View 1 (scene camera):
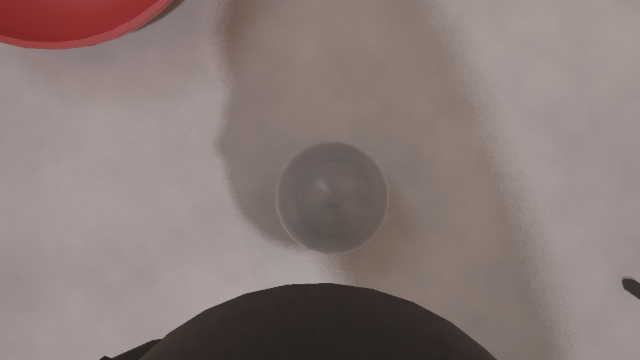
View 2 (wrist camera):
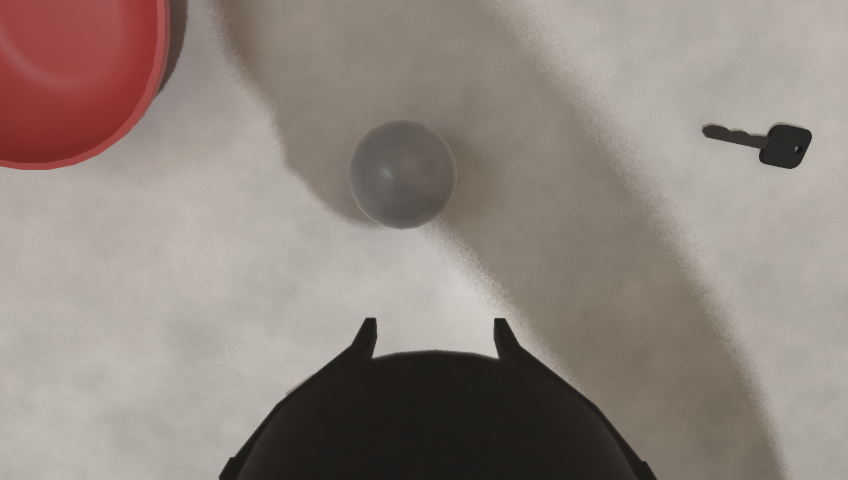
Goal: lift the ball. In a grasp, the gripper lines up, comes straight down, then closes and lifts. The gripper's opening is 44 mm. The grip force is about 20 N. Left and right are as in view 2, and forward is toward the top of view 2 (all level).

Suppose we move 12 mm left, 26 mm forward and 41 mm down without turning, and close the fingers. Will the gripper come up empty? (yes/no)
yes

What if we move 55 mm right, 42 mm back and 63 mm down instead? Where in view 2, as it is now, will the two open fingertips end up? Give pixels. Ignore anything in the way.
(495, 340) and (576, 341)

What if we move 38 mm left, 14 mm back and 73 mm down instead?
(327, 285) and (406, 285)
